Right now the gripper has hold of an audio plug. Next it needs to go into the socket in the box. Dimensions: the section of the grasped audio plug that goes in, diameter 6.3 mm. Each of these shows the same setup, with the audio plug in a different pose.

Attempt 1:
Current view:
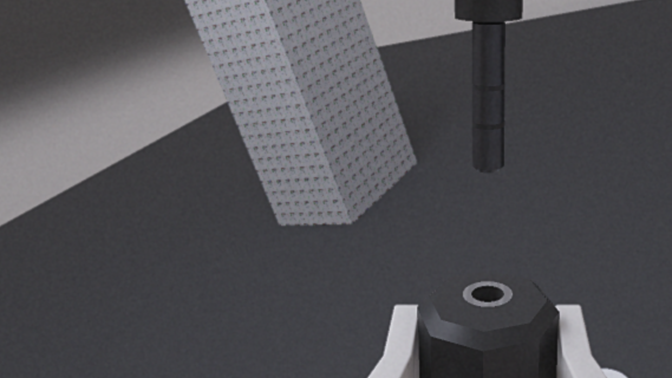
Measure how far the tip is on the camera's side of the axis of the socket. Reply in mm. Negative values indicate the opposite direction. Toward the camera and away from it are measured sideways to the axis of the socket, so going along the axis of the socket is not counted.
0.0

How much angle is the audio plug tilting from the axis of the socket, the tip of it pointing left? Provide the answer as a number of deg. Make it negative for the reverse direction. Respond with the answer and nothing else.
0.0

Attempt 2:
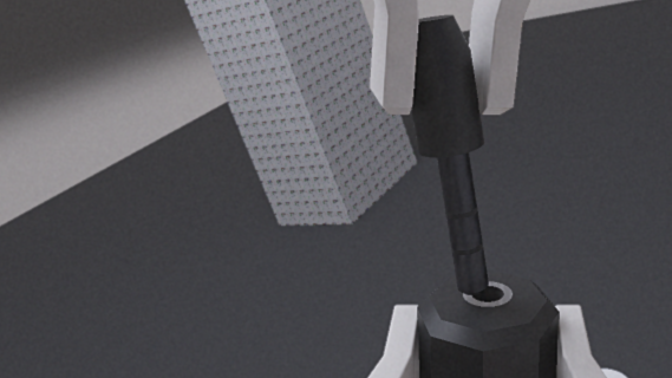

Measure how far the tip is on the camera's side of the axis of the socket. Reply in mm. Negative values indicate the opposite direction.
2.5

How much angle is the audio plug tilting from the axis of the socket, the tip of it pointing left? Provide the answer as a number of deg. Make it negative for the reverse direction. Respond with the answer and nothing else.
-8.2

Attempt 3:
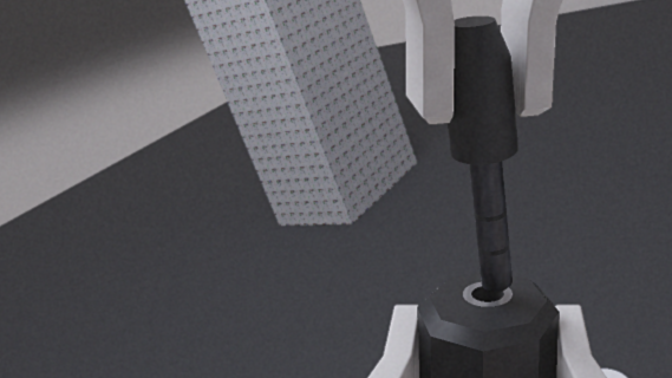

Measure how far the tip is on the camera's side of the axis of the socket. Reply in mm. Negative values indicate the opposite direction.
1.2

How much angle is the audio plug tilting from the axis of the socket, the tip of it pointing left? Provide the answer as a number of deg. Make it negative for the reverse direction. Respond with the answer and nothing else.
-5.0

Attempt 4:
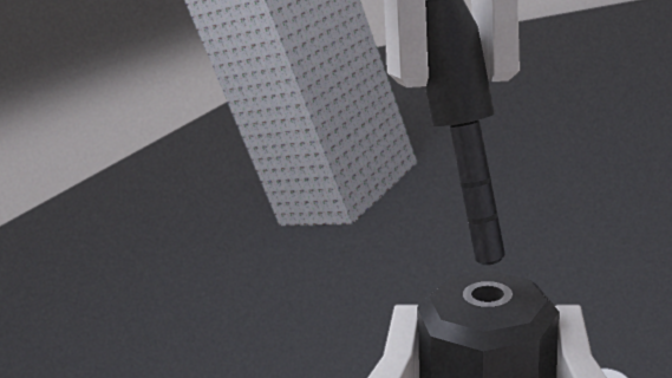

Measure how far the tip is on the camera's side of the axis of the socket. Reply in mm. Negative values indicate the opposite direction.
-2.3

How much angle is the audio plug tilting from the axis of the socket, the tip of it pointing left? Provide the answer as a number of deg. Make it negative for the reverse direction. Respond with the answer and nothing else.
-10.9

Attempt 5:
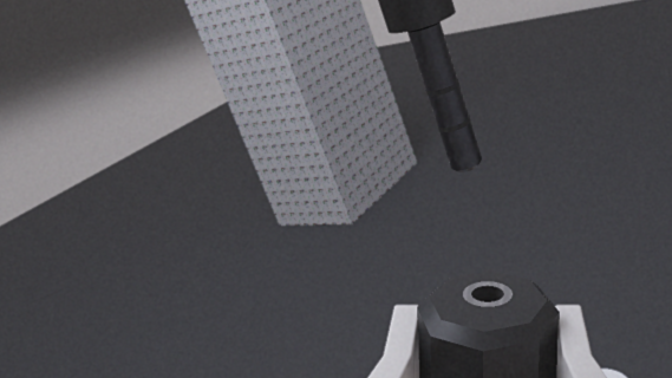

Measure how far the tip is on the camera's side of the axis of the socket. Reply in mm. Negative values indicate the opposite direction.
1.6

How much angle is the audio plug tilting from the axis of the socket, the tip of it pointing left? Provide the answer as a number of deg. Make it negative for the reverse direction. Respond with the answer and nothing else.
-16.0

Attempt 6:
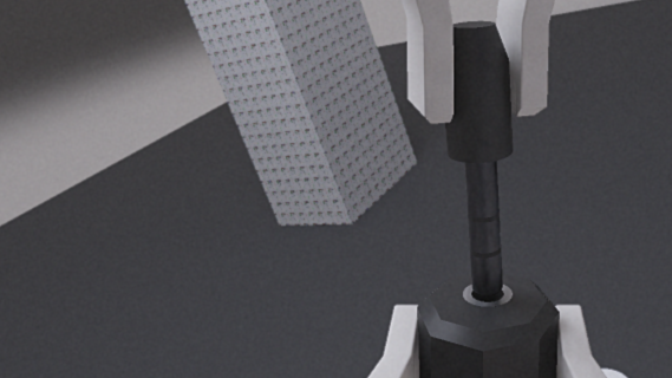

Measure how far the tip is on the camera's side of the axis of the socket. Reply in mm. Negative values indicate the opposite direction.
0.1

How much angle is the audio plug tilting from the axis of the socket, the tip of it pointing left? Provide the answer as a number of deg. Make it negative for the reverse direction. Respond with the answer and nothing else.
-3.0

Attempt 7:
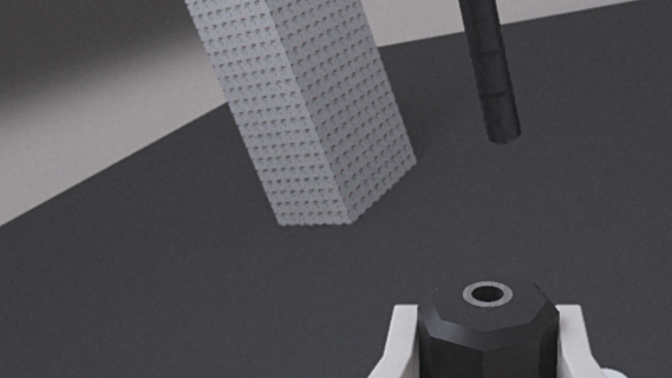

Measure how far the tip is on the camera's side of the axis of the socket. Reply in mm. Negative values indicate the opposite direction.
9.7

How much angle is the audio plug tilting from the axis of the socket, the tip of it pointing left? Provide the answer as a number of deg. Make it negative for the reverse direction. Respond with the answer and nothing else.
-11.3

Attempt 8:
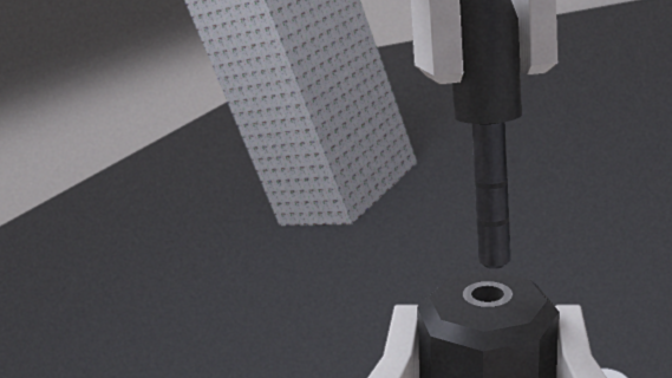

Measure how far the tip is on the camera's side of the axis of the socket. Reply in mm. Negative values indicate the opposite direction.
4.0

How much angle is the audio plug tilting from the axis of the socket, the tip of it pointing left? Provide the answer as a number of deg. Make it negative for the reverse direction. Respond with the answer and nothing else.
-2.8
